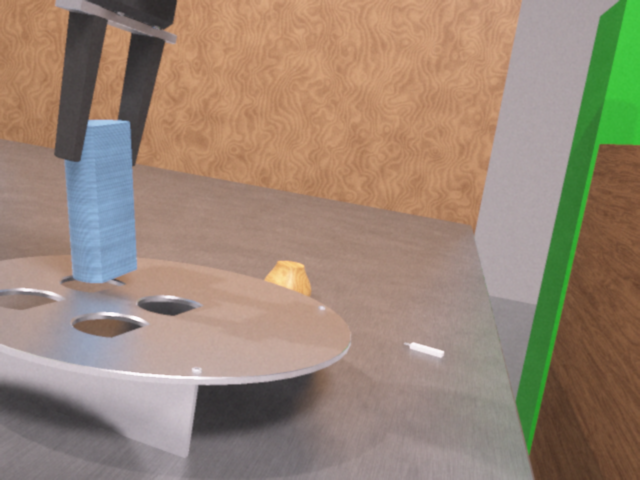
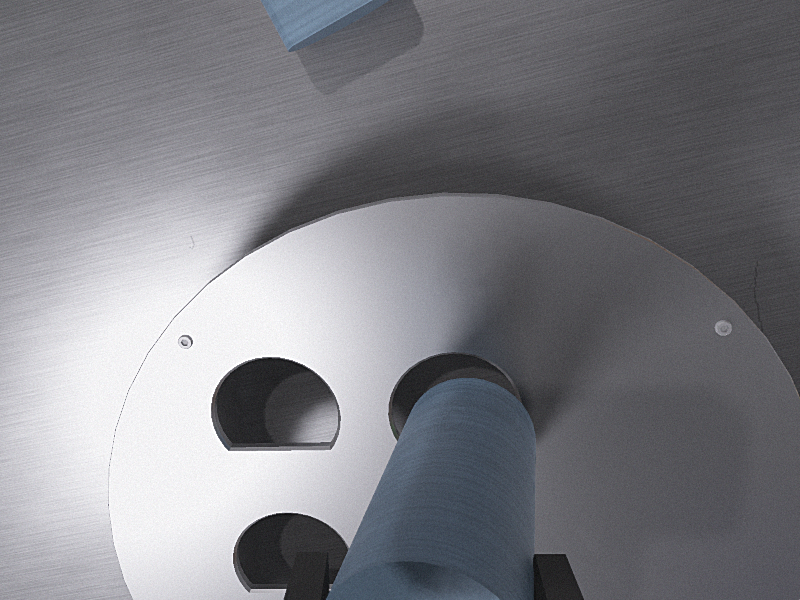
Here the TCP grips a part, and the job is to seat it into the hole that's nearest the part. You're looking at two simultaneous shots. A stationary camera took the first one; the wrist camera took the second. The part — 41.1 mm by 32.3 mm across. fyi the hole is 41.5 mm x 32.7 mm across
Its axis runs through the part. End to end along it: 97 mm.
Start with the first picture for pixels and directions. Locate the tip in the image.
[106, 273]

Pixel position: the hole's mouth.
[93, 283]

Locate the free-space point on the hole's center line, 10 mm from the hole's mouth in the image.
[95, 268]

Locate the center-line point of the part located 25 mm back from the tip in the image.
[103, 236]

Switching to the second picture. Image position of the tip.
[469, 439]

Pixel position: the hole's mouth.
[454, 413]

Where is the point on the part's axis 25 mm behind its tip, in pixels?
[461, 476]

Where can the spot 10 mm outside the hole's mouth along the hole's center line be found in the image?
[455, 429]

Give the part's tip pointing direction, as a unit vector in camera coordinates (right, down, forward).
[0.20, -0.22, 0.96]

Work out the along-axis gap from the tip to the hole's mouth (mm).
7 mm

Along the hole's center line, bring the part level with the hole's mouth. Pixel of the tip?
[468, 427]

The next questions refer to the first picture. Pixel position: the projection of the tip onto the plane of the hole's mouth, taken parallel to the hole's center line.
[104, 284]

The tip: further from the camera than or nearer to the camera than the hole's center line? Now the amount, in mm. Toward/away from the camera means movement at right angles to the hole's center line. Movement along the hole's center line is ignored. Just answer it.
further, 1 mm

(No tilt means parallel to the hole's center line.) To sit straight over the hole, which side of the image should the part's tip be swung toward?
Left

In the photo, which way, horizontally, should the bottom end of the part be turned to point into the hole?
Left

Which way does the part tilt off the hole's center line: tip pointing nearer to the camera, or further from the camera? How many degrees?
further, 2.7°

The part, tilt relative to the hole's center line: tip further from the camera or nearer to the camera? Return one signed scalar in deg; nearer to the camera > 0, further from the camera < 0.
-2.7

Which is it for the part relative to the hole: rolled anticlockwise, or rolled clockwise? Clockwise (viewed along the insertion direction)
clockwise

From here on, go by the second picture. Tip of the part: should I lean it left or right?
Left.

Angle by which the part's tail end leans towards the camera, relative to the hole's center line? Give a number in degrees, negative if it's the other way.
6.4

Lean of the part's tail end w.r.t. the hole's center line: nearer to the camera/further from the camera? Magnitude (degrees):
nearer, 6.4°
